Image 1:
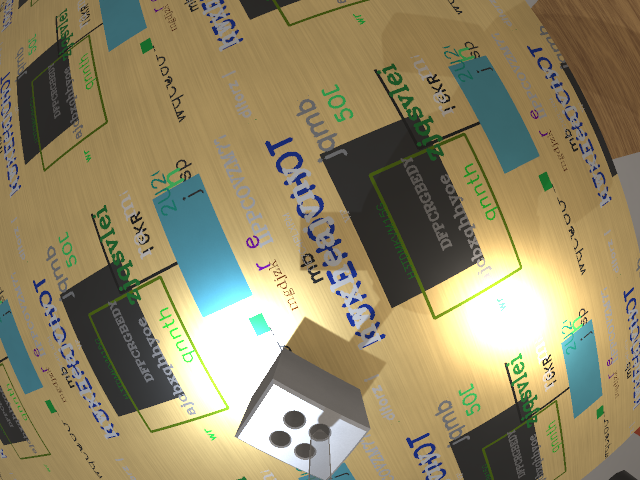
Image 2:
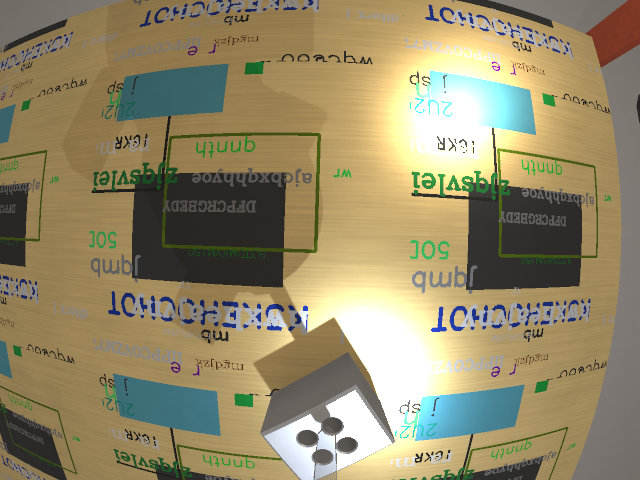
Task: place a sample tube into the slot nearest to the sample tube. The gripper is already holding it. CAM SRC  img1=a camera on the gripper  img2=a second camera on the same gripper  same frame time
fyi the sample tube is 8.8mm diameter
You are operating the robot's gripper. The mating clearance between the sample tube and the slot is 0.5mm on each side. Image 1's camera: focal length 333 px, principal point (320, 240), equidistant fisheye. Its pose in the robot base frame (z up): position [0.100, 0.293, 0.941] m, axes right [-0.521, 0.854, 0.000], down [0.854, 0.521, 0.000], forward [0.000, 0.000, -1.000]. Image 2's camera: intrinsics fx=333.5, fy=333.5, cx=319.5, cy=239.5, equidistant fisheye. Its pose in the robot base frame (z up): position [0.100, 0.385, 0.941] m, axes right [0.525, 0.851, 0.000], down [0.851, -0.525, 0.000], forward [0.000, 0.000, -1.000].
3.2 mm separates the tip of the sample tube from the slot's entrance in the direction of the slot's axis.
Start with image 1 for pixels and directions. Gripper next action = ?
Swing the sample tube's rear end 2.2° away from the camera, pivoting on its tip. Shift the sample tube 3.0 mm away from the camera. Then push it straight in.
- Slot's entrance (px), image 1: (319, 432)
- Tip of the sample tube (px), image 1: (319, 431)
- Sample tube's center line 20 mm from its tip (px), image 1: (319, 453)
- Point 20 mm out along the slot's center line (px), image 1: (319, 455)
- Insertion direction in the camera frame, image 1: [0.00, 0.00, 1.00]
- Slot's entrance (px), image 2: (332, 426)
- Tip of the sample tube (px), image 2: (327, 427)
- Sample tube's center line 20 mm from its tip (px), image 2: (326, 450)
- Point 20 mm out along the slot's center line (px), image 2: (333, 449)
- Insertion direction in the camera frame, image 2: [0.00, 0.00, 1.00]
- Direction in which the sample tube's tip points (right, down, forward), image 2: [0.03, 0.02, 1.00]
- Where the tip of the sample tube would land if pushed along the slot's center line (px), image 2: (326, 424)
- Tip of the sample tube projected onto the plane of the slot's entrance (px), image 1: (319, 427)
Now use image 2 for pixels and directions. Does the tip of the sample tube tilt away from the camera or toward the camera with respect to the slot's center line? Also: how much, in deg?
1.1° away
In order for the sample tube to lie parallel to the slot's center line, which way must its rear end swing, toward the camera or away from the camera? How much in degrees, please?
1.1° away
